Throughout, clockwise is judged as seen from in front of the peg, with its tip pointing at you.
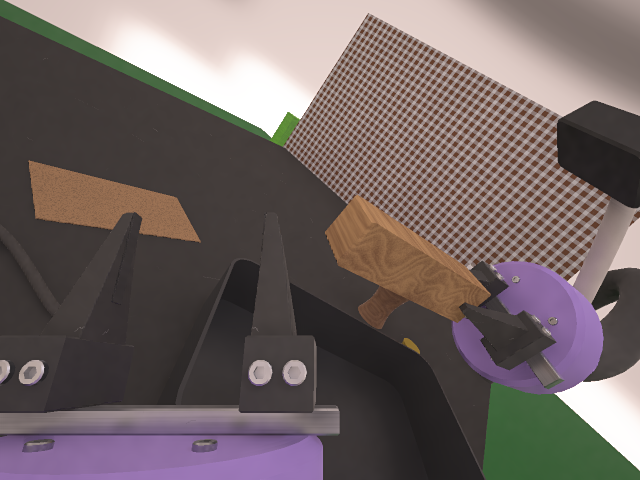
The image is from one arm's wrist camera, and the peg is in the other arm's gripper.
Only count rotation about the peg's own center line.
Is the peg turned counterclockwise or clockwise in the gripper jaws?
counterclockwise
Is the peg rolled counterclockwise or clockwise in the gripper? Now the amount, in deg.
4.1 degrees counterclockwise
